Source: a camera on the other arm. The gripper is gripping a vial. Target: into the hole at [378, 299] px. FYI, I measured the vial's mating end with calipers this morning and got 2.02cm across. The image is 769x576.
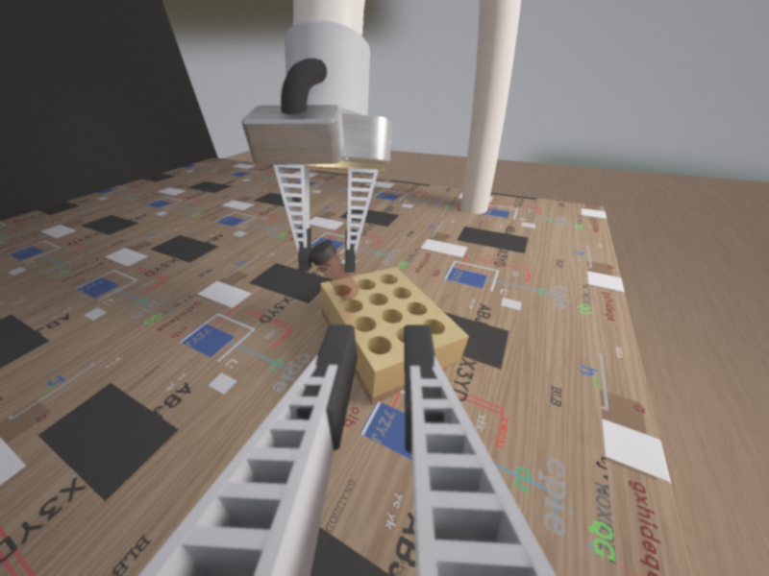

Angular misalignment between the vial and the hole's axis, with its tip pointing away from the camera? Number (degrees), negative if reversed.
+2

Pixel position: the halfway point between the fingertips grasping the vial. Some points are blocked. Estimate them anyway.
(327, 269)

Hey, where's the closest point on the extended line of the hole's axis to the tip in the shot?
(378, 294)

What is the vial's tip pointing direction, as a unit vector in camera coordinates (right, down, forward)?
[0.43, 0.72, 0.54]

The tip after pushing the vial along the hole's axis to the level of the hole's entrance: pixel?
(350, 298)

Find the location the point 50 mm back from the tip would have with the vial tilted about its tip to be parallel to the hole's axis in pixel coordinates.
(351, 248)

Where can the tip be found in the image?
(350, 293)

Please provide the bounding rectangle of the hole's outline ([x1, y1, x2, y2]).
[367, 293, 388, 305]

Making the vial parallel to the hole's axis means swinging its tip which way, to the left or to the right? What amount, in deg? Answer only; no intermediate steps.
left, 30°

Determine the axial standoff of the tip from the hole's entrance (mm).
6 mm
